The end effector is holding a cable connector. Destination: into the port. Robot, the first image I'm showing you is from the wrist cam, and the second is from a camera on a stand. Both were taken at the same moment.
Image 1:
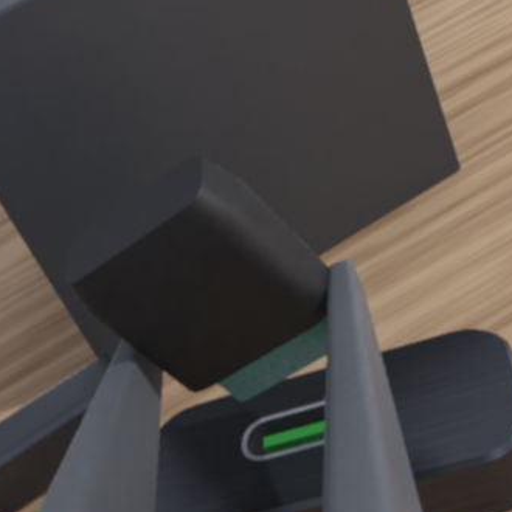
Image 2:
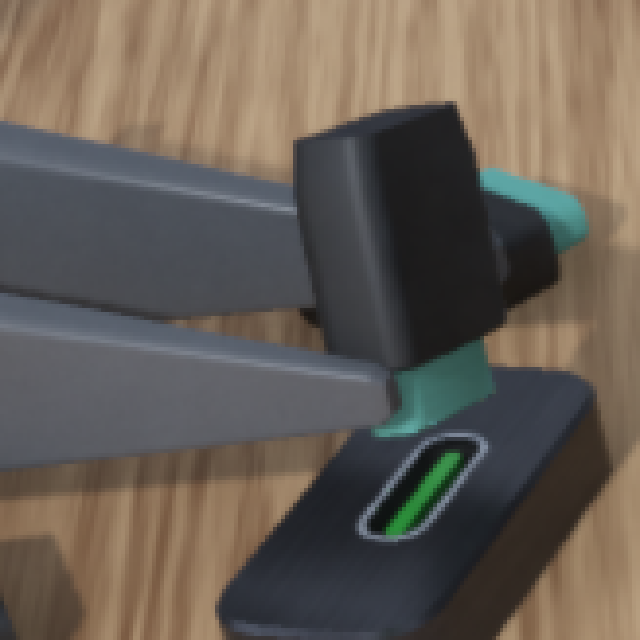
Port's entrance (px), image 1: (314, 424)
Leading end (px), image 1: (291, 358)
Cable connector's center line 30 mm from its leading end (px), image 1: (151, 236)
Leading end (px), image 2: (434, 413)
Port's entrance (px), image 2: (423, 485)
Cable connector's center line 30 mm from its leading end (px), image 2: (382, 154)
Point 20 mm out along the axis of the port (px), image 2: (385, 336)
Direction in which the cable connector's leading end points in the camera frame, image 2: [0.14, 0.94, 0.31]
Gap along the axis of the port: 10.1 mm
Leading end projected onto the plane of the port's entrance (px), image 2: (453, 488)
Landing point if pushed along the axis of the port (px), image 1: (314, 406)
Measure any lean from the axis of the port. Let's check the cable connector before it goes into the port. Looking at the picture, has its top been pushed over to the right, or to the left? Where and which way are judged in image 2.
Right
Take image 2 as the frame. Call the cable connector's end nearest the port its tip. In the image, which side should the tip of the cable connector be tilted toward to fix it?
Right
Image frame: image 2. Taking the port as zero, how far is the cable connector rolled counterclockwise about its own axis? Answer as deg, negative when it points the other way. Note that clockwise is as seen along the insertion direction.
0.0
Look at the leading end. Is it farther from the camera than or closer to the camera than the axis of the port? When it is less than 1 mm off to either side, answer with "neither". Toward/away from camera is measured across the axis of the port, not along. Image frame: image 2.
Closer
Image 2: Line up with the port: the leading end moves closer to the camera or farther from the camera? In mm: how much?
Farther, 2.1 mm
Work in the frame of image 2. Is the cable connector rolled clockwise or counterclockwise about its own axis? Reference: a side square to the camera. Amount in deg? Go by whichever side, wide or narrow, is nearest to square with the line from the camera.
Clockwise, 30.5°
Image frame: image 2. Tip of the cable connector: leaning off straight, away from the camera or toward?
Toward
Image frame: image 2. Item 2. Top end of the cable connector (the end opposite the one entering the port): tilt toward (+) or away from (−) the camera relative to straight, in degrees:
-18.3°
